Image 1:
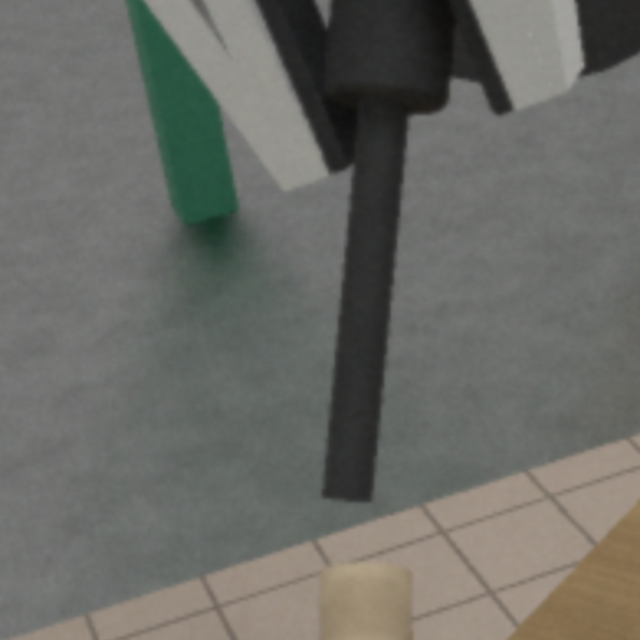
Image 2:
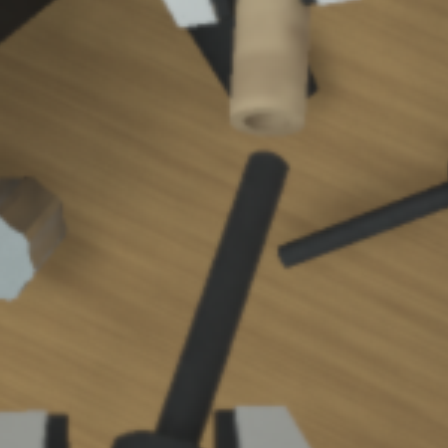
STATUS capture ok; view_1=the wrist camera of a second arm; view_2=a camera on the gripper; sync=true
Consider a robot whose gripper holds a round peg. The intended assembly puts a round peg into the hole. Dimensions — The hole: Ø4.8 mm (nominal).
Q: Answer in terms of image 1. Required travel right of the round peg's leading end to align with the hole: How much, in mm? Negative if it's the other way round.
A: 1.7

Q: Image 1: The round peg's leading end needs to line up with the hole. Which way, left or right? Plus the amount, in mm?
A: Right, 1.7 mm

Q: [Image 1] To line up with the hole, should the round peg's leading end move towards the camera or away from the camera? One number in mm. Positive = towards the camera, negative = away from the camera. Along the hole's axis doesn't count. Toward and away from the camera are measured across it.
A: -2.7

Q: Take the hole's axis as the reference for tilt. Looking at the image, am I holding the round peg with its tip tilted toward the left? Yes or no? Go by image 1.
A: Yes

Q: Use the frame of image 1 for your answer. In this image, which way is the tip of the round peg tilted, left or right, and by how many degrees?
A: Left, 5 degrees

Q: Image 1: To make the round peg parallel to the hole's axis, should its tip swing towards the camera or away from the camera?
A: Towards

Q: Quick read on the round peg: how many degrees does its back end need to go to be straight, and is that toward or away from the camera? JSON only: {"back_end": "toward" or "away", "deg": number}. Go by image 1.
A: {"back_end": "away", "deg": 19}
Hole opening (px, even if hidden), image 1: x=366, y=573
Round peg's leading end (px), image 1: x=346, y=499
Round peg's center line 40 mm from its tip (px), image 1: x=392, y=26
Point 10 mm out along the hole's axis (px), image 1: x=366, y=461
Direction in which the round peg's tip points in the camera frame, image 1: [-0.10, 0.99, 0.05]
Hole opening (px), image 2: x=267, y=122
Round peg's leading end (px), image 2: x=268, y=163
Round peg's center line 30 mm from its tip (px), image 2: x=182, y=422
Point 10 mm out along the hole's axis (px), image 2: x=261, y=213
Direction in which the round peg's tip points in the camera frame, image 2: [0.31, -0.81, 0.49]
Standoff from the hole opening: 5.8 mm
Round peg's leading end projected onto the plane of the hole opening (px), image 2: x=271, y=111
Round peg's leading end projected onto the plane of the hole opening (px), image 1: x=346, y=566

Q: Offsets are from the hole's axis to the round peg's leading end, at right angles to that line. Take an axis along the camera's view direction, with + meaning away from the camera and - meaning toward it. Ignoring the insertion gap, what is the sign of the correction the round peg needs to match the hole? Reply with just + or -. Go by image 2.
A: +

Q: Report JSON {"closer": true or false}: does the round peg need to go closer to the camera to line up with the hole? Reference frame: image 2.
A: {"closer": false}
